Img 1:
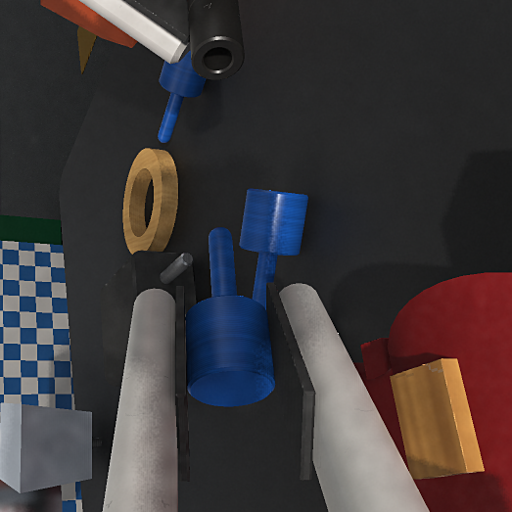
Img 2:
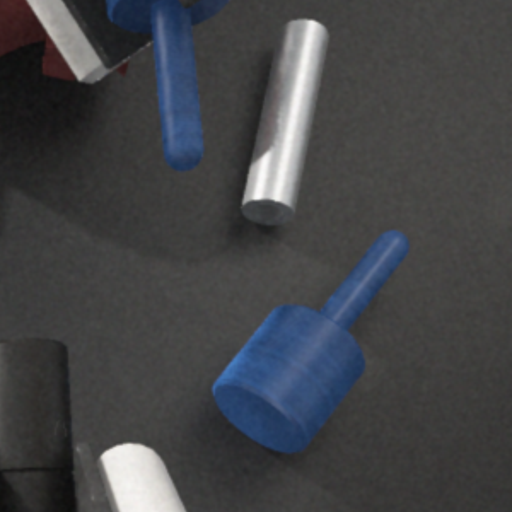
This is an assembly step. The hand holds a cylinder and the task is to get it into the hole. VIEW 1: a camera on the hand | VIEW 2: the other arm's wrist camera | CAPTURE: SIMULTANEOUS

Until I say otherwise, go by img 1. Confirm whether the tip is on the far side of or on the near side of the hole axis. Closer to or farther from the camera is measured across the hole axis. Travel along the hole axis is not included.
Far side
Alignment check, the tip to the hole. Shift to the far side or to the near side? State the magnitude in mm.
Near side, 22.9 mm
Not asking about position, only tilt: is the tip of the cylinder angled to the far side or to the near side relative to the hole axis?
Far side
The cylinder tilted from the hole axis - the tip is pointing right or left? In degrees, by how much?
0°
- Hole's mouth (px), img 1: [217, 60]
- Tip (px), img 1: [219, 229]
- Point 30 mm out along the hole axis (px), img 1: [228, 181]
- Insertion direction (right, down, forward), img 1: [0.01, -0.85, 0.52]
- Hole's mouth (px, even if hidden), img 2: [21, 347]
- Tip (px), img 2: [185, 170]
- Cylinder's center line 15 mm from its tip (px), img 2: [173, 49]
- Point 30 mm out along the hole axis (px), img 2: [8, 86]
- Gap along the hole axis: 22.7 mm
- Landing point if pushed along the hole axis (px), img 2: [197, 356]
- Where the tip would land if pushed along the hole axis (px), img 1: [213, 146]
